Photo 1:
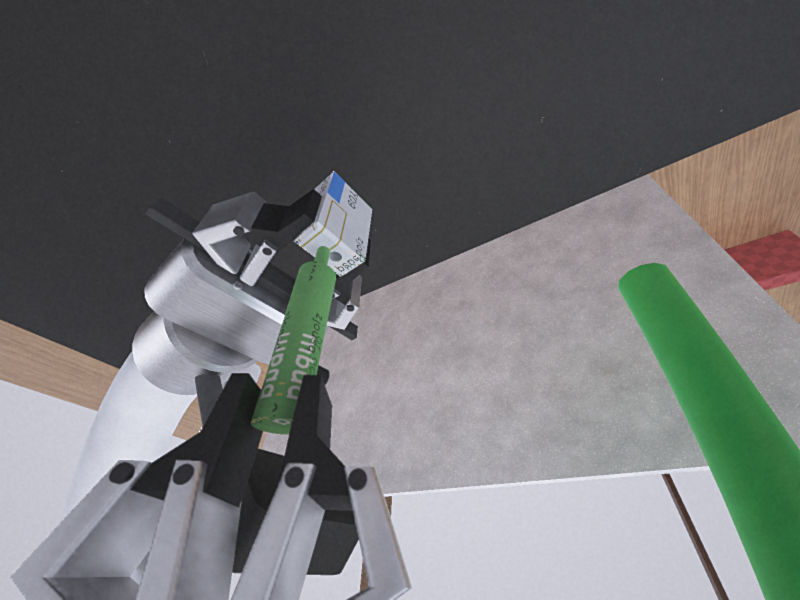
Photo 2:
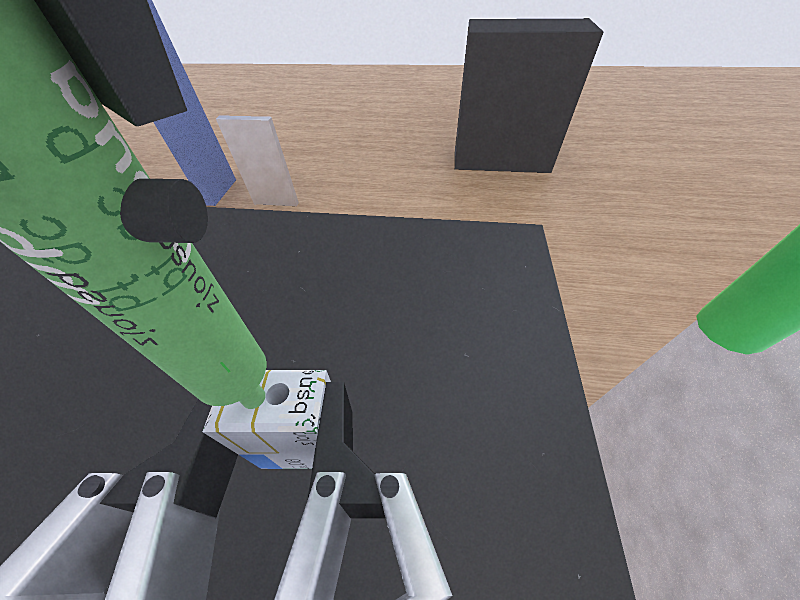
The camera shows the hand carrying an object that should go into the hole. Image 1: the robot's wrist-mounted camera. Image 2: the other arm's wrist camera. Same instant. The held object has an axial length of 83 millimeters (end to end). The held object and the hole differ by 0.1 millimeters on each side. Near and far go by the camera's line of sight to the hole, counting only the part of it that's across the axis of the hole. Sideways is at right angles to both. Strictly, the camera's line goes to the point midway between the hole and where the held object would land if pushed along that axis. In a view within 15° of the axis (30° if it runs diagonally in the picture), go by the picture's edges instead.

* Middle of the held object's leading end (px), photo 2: (254, 398)

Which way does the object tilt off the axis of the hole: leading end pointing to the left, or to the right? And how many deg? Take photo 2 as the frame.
0°

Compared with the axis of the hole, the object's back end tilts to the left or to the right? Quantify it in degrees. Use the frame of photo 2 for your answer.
0°
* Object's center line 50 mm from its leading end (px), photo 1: (301, 337)
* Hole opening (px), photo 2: (277, 393)
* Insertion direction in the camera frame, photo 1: [0.02, -0.75, 0.66]
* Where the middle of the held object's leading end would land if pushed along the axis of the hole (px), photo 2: (254, 398)
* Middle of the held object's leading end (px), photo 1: (323, 250)
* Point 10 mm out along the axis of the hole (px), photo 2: (265, 378)
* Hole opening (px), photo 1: (335, 256)
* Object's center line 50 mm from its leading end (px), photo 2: (144, 275)
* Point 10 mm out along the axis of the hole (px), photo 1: (332, 270)
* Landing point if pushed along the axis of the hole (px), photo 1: (323, 250)
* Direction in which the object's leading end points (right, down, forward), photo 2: [-0.01, 0.63, 0.78]

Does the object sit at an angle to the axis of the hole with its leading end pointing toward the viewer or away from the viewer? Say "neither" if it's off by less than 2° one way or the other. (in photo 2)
neither

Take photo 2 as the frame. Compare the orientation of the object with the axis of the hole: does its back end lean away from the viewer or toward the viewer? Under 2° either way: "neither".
neither

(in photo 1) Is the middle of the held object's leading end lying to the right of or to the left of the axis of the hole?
Left

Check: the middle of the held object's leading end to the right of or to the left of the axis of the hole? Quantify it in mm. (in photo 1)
Left, 6.0 mm
